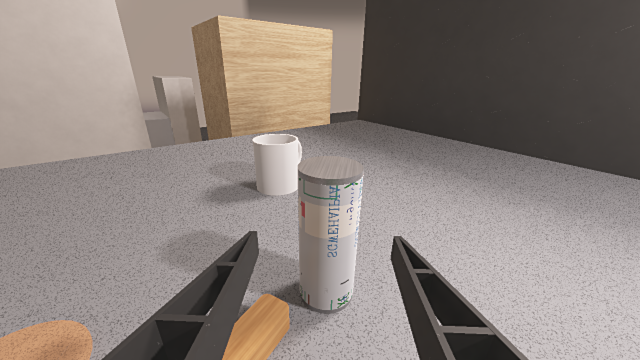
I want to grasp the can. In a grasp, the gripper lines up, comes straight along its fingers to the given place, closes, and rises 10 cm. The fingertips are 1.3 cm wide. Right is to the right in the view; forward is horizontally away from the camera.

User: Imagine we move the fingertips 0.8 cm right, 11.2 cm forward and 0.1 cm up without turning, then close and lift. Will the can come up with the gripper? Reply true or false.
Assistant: true

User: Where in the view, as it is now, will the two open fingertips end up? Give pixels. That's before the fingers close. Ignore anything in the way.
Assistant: (294, 163) and (368, 165)

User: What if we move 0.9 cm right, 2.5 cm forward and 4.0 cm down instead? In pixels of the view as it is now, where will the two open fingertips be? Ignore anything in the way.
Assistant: (285, 270) and (387, 274)

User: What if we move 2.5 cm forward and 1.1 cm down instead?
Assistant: (268, 231) and (378, 235)
